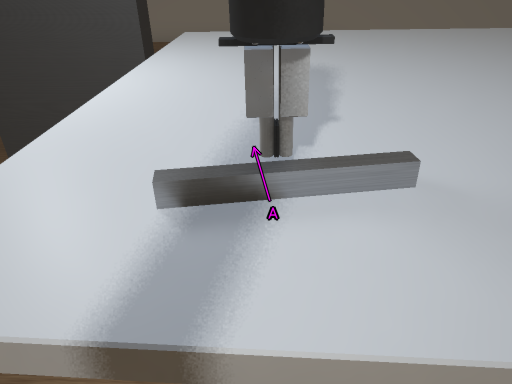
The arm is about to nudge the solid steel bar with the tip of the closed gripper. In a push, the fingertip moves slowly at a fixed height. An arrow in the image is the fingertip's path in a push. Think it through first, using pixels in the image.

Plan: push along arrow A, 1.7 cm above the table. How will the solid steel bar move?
Center of mass: (288, 178)
Path: (269, 200) to (254, 147)
Looking along the push, its line passes 2.1 cm left of the center of mass.
Pushing on the left turns it clockwise.
Answer: It slides, and turns clockwise by about 35° (seen from above).
